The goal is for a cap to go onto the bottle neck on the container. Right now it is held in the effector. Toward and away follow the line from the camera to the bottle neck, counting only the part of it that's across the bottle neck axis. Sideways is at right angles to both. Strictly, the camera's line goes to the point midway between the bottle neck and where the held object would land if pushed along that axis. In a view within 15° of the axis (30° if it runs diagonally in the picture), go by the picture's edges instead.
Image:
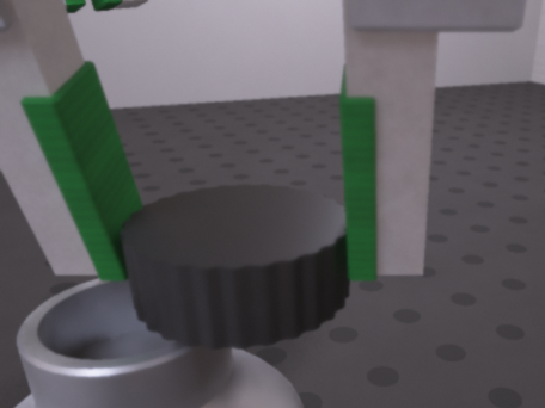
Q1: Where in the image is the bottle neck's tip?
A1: [127, 313]
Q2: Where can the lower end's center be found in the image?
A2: [246, 289]
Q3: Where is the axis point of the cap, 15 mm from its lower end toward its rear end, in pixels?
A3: [240, 221]
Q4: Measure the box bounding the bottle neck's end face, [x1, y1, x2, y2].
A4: [21, 271, 222, 369]
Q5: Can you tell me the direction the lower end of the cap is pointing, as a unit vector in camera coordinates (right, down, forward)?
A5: [-0.04, 0.89, 0.45]
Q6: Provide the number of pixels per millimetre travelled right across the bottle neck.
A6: 5.5
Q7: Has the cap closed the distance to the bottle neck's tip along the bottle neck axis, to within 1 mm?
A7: No
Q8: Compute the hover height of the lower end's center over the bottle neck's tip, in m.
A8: 0.0030 m
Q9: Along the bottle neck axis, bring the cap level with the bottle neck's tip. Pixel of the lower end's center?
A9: [247, 302]
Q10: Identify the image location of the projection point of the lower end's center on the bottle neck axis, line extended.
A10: [125, 299]
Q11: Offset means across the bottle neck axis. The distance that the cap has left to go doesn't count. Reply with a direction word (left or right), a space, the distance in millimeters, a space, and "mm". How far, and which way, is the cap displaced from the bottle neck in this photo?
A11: right 22.9 mm
